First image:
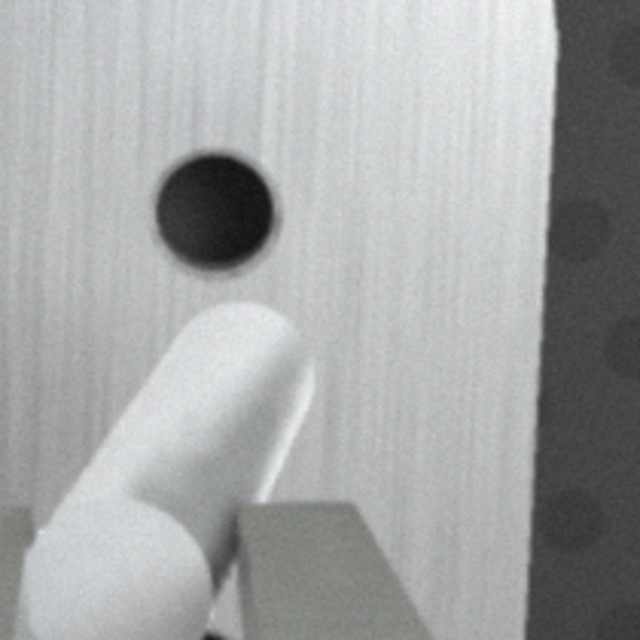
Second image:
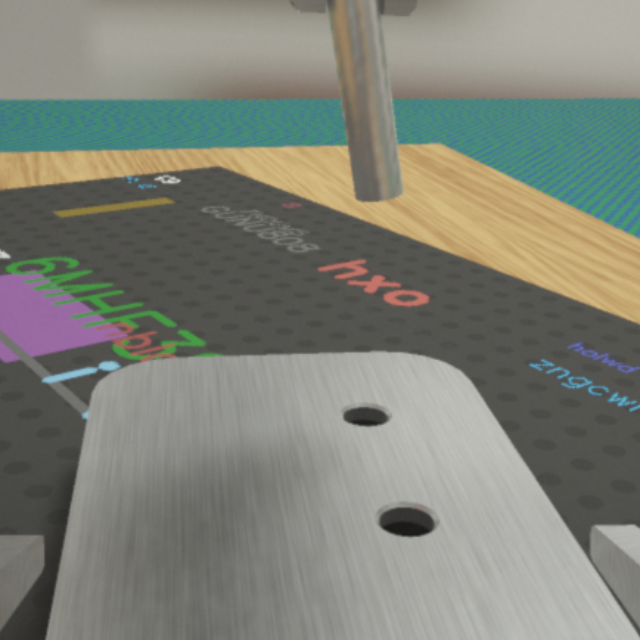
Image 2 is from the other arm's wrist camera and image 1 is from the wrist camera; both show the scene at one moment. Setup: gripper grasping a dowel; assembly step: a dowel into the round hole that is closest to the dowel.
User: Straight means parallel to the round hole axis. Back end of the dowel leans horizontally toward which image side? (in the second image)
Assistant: Left
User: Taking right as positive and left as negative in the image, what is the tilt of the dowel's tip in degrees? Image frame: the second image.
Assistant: 10°
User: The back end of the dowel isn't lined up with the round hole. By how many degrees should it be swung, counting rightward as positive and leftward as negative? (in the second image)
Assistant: +10°
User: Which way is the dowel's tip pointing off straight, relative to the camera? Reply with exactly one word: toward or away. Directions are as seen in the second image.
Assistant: away
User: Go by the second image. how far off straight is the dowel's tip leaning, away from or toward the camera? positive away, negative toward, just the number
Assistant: +2°
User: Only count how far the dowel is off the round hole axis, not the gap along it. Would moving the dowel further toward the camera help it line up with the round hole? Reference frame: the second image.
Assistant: No
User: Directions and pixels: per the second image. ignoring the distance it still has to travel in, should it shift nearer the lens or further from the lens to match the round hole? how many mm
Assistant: further from the lens, 0.7 mm
